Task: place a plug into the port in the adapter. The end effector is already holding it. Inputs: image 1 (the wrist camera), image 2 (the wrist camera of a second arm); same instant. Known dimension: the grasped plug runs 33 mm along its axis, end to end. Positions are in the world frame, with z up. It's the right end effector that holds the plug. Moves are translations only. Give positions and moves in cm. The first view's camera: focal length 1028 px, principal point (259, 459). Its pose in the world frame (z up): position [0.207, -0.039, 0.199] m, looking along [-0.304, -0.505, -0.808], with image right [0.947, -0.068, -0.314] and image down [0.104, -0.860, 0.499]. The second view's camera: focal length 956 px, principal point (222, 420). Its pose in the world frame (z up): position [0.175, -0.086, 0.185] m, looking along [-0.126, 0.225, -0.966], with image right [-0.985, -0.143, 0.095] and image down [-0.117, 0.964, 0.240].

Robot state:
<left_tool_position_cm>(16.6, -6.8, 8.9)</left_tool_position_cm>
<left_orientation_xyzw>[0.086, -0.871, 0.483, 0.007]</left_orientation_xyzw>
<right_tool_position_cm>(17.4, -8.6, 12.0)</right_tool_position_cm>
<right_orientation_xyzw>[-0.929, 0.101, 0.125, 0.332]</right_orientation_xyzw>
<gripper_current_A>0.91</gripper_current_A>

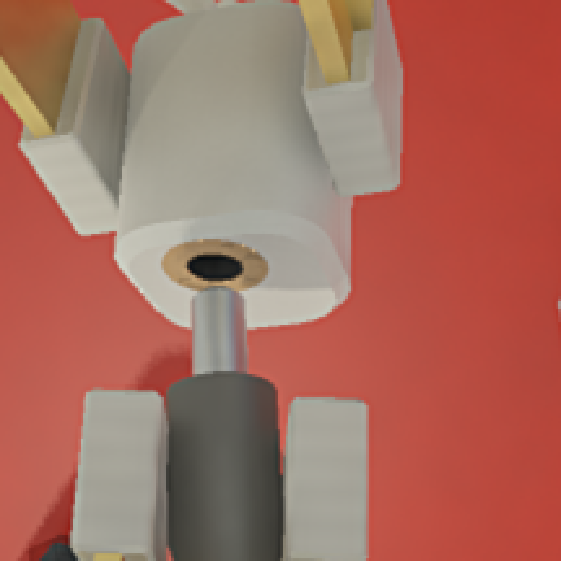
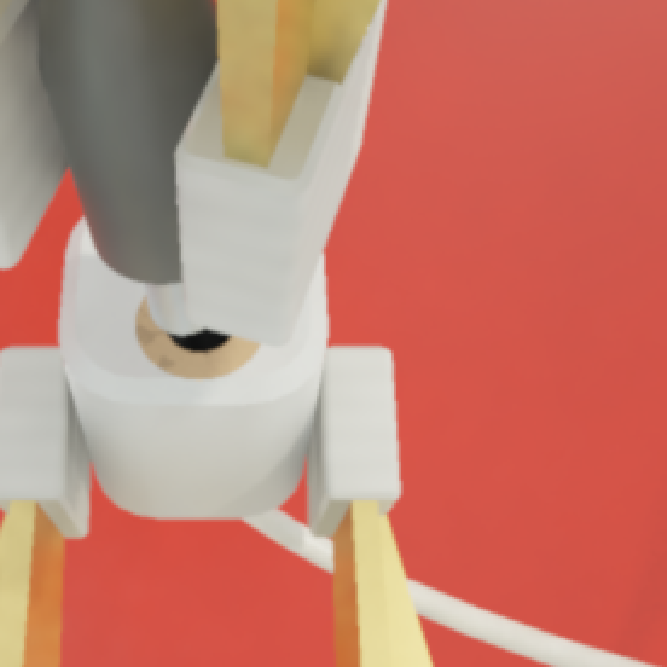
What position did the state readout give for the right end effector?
(17.4, -8.6, 12.0)
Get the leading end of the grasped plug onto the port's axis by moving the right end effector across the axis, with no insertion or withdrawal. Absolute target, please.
(17.3, -8.7, 11.9)
